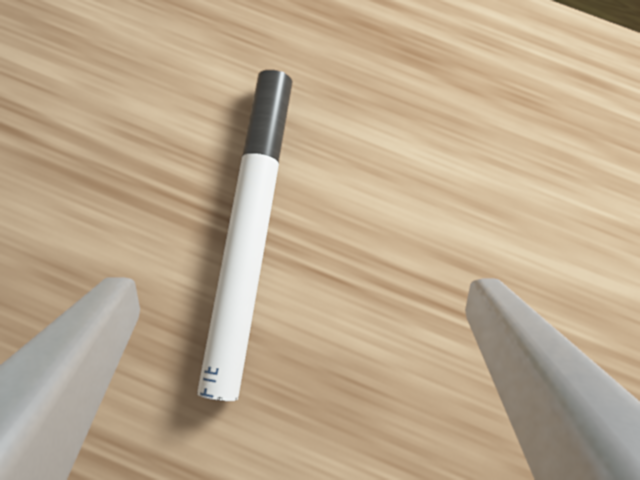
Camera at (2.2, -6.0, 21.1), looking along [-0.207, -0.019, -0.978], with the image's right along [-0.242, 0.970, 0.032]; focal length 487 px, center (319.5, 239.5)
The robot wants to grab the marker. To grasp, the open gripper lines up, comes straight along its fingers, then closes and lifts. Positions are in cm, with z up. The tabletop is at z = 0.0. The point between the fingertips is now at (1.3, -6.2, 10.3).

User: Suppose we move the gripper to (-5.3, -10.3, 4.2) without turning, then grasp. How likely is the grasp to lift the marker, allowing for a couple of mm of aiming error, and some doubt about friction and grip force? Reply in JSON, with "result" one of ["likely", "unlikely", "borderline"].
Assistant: {"result": "unlikely"}

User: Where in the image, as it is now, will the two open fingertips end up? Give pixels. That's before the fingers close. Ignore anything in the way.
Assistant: (142, 112) and (339, 115)

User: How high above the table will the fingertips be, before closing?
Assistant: 4.2 cm

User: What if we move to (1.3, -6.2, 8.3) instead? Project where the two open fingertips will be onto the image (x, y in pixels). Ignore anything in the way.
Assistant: (163, 303) and (442, 304)

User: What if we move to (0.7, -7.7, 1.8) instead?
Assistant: (177, 293) and (362, 293)

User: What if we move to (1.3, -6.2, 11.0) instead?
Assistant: (126, 293) and (477, 294)

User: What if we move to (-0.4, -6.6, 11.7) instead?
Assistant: (120, 205) and (484, 208)

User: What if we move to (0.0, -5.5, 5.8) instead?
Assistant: (219, 275) and (450, 276)

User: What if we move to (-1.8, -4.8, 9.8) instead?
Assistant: (242, 188) and (540, 190)

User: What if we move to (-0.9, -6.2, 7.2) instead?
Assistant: (197, 232) and (446, 234)

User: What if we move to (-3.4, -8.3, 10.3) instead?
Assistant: (115, 85) and (418, 90)
